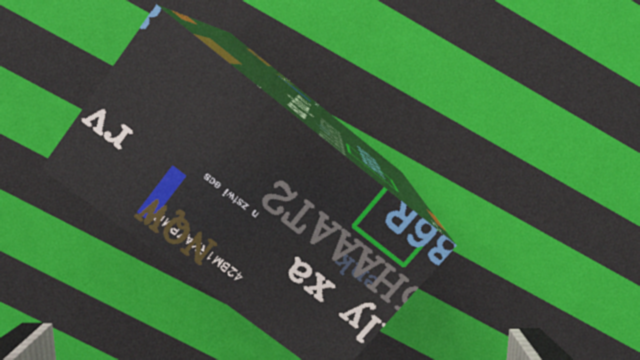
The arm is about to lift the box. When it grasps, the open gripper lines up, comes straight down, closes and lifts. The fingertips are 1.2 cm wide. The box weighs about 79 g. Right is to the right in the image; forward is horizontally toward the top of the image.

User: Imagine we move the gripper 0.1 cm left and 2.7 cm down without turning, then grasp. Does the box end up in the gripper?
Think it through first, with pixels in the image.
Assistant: Open fingertips: [99, 297] and [471, 301]
Their height above the table: 6.1 cm
Way in: clear.
The fingers overlap it by 2.6 cm from their tips.
They meet a corner or a slope.
That's too steep for friction to hold.
Answer: No.

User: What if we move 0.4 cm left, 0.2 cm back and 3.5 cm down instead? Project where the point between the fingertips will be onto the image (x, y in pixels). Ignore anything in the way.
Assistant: [275, 295]

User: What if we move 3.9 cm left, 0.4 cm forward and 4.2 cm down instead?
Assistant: [166, 266]

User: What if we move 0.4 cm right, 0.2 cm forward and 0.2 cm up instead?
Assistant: [296, 343]
